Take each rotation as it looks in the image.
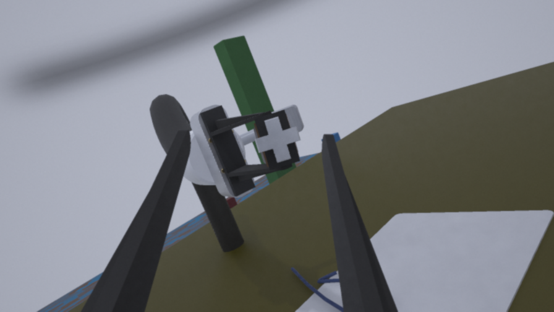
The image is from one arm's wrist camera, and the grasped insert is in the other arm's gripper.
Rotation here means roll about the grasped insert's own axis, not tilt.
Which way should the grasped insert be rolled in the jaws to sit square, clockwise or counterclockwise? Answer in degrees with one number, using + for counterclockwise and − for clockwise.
4.7
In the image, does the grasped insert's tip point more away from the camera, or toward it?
Toward
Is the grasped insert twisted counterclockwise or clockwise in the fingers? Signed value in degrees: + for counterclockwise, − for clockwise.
-4.7
